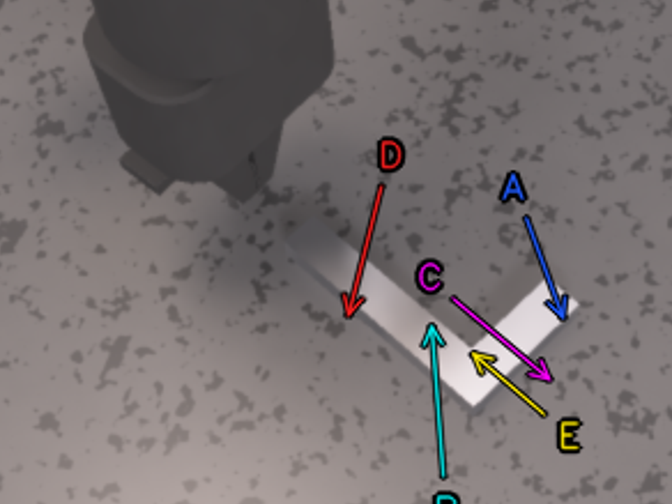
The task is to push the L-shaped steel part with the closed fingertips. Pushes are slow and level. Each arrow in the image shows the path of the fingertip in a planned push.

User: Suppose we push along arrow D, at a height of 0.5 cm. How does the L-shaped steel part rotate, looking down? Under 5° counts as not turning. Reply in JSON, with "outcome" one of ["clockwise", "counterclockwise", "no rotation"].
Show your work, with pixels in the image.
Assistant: The push goes from (381, 186) to (348, 314).
In the image, it goes mostly down.
The center of mass is at (430, 319).
The push's line passes left of the center of mass.
Pushing down, left of the center of mass, turns it counterclockwise.
Answer: {"outcome": "counterclockwise"}
